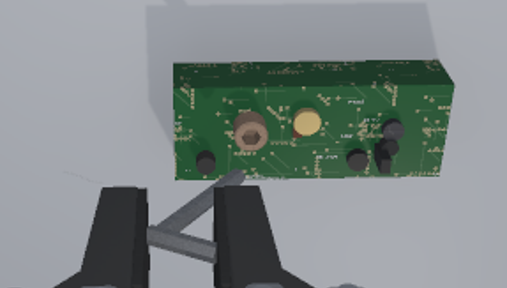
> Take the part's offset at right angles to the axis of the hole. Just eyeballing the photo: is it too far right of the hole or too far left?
It's too far left.
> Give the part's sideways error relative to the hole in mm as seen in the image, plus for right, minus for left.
-5 mm
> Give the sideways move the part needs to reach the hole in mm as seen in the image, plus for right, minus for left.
+5 mm
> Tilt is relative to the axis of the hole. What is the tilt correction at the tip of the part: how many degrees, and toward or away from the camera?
16° toward the camera
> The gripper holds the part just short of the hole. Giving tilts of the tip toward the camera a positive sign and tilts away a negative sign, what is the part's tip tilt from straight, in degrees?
-16°
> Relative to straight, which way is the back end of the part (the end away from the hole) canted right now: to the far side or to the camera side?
Camera side
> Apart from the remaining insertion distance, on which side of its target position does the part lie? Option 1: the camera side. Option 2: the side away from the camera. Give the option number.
2
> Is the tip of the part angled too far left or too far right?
Too far right
